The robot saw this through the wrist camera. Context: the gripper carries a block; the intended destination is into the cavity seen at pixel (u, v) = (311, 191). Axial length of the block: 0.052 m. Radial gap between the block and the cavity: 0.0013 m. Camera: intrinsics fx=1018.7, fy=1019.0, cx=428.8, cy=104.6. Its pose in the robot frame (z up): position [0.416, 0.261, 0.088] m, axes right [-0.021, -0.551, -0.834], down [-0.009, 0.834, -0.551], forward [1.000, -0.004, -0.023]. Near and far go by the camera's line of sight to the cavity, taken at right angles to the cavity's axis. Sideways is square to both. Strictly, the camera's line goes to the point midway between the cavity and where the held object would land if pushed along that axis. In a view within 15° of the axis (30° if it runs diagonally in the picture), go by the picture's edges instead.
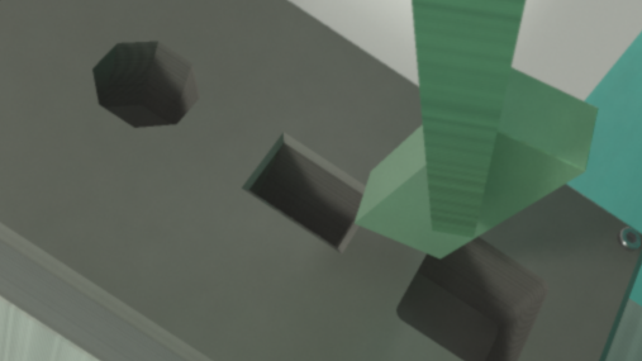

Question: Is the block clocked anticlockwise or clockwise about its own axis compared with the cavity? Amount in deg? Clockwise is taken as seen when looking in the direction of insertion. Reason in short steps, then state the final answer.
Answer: Across its tip, its midline runs from x=362, y=197 to x=446, y=233
Matched to the cavity, that would run from x=366, y=187 to x=442, y=243
So it's rolled about 15° anticlockwise
Answer: 15° anticlockwise
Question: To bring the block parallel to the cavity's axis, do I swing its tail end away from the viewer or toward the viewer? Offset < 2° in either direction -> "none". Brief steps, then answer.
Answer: Tip at x=405, y=215
50 mm back along its center line: x=532, y=120
If it were straight, that would be at x=520, y=70
The difference has a component of 30.8 px toward the viewer
At about 5.01 px/mm, that's 30.8 / 5.01 = 6.1 mm
Its tail end leans asin(6.1 / 50) = 7° that way, so its tip points away from the viewer
Answer: Away
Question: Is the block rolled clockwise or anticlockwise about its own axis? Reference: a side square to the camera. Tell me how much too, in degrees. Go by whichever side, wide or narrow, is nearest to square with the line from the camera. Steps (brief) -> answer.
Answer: Across its tip, its midline runs from x=362, y=197 to x=446, y=233
Square to the camera, that would run from x=376, y=177 to x=433, y=253
So it's rolled about 34° anticlockwise
Answer: 34° anticlockwise
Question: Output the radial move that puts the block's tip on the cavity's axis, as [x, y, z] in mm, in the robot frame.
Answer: [-0.5, 0.6, 17.2]
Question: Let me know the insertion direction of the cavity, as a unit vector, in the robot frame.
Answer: [0.78, 0.63, 0.00]
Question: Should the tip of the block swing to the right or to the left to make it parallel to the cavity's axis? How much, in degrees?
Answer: 6° right
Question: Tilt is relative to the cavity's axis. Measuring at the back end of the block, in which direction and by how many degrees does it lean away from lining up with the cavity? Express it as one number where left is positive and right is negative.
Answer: -6°
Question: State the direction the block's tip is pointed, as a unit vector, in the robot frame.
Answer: [0.85, 0.52, 0.10]
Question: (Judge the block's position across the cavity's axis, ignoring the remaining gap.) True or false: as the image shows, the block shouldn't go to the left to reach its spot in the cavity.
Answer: False
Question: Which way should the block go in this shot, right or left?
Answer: It should go left.
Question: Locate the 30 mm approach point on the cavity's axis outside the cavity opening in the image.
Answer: x=359, y=112
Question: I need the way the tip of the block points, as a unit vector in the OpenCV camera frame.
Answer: [-0.39, 0.37, 0.84]
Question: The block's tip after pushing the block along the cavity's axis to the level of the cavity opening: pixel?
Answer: x=387, y=237
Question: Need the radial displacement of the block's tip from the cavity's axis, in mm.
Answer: 17.2
